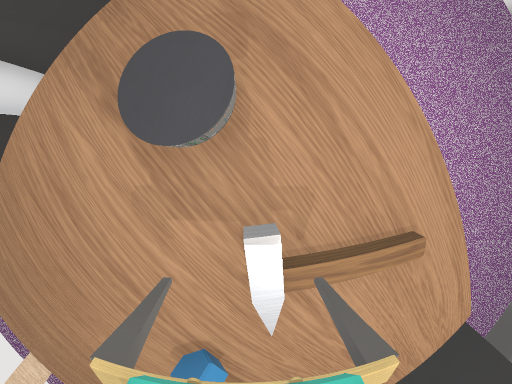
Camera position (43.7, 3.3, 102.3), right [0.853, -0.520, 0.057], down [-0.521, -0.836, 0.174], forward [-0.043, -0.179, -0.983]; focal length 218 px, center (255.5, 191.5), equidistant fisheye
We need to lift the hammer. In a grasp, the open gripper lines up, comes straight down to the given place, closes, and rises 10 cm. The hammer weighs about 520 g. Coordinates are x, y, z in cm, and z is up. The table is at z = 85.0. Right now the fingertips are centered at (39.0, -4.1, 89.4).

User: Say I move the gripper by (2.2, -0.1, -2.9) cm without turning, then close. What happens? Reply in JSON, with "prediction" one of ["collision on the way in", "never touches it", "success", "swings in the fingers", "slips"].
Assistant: {"prediction": "success"}

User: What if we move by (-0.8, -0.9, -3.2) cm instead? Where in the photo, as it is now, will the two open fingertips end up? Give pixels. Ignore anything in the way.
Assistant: (181, 271) and (299, 271)
